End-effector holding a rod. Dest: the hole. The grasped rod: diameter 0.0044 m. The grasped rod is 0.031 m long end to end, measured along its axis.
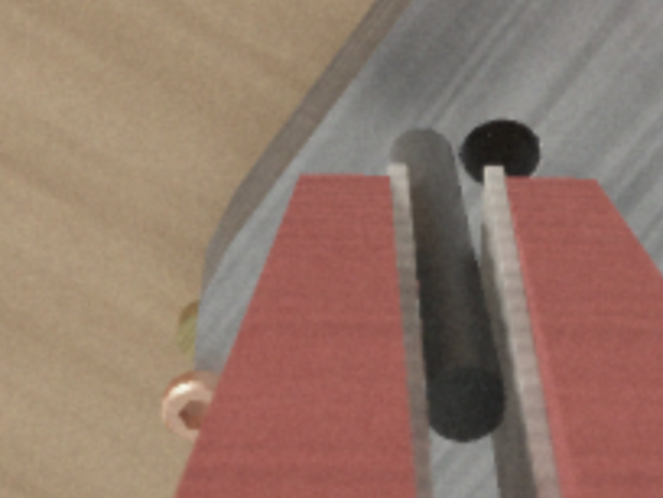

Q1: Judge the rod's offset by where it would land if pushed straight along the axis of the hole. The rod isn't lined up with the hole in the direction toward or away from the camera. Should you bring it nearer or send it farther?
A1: Farther
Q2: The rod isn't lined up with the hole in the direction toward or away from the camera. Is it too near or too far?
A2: Too near
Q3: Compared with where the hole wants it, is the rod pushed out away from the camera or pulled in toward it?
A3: Pulled in
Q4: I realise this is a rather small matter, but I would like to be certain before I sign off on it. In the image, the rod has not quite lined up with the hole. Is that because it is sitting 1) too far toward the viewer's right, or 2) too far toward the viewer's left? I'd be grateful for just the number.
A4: 2
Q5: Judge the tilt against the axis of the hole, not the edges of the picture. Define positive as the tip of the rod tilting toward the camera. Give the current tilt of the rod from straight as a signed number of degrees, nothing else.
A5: -9.2
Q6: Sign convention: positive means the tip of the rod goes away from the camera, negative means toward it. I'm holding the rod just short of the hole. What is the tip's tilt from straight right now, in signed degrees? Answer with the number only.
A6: 9.2
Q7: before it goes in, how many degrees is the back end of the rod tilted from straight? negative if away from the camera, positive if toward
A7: +9.2°
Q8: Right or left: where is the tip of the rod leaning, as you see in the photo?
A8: left
